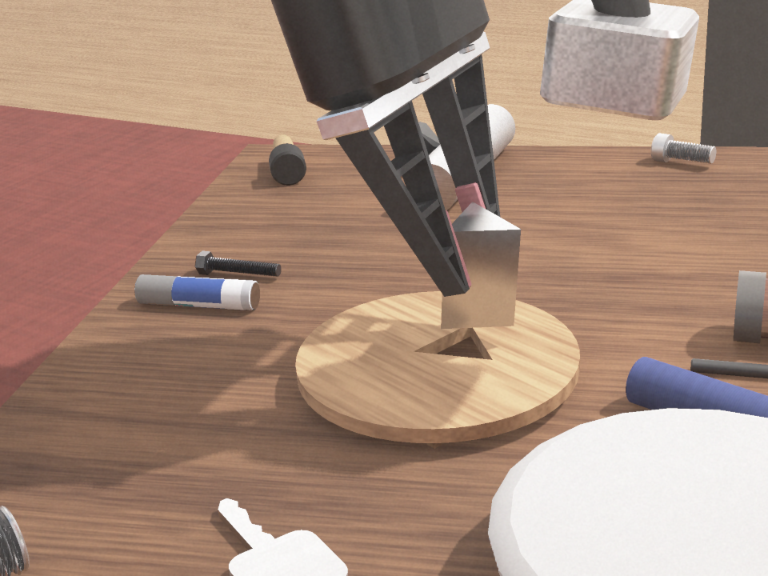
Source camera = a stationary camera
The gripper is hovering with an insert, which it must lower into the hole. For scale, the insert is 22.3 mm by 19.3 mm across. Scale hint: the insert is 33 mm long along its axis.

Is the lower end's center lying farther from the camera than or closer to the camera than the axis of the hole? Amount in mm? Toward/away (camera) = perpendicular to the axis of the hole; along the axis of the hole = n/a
4.1 mm farther
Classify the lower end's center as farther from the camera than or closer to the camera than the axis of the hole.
farther
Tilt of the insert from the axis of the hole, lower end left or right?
left
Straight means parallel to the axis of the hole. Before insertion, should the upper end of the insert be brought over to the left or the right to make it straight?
left
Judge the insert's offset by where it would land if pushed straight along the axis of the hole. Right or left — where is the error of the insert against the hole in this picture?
Right
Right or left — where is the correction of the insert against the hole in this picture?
Left
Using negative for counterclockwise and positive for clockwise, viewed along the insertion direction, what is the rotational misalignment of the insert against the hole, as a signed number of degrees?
-23°
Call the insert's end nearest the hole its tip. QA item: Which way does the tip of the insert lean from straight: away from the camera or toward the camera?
The tip leans 4° away from the camera.
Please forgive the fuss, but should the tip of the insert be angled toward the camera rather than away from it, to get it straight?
Yes
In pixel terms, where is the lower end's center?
(474, 316)
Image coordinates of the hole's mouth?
(458, 344)
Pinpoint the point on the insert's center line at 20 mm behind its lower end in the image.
(477, 259)
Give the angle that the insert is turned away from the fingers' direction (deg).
23
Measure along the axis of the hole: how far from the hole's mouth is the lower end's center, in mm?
7.5 mm
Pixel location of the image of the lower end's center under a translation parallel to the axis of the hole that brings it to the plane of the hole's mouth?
(474, 337)
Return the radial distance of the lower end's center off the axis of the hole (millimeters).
6.5
